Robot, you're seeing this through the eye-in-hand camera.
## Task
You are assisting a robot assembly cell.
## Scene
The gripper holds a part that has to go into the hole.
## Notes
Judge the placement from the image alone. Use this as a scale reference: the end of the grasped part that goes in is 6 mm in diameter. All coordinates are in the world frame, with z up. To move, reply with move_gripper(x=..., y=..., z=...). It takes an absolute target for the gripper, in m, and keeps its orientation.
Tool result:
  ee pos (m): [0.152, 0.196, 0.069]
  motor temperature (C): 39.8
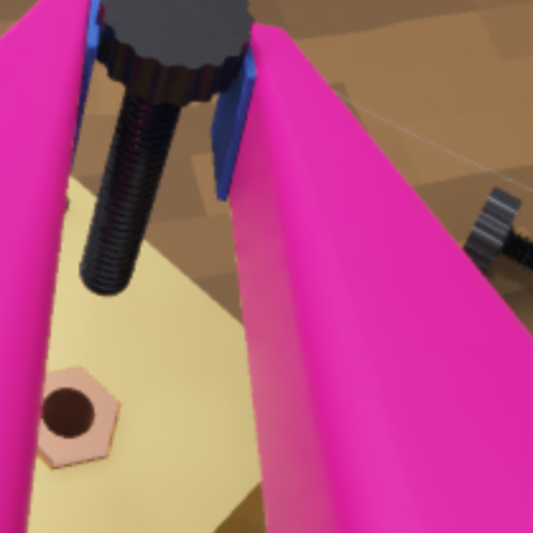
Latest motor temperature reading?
39.8 C
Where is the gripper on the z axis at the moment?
0.069 m
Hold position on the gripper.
move_gripper(x=0.152, y=0.196, z=0.069)
